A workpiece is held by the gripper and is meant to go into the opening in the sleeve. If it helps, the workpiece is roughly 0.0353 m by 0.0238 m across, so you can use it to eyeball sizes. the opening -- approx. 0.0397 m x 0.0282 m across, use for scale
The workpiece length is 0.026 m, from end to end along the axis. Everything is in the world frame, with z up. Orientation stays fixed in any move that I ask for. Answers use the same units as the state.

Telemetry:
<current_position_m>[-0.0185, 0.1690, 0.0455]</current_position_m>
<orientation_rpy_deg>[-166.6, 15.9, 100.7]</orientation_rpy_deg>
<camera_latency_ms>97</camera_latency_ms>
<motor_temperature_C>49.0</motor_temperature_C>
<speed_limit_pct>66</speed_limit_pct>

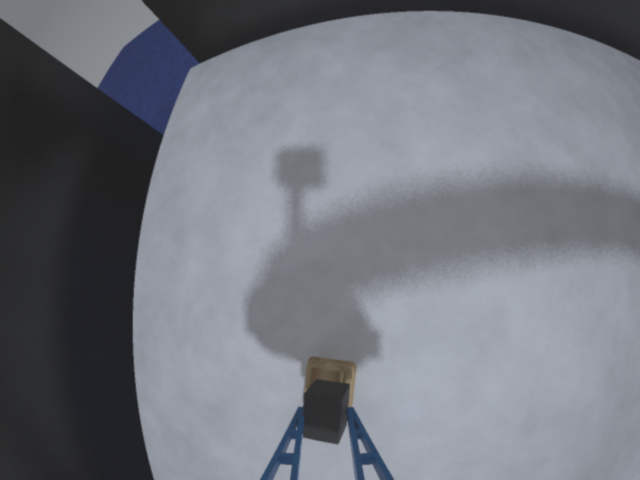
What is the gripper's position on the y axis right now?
0.1690 m
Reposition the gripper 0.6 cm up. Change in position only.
[0.0000, 0.0000, 0.0060]
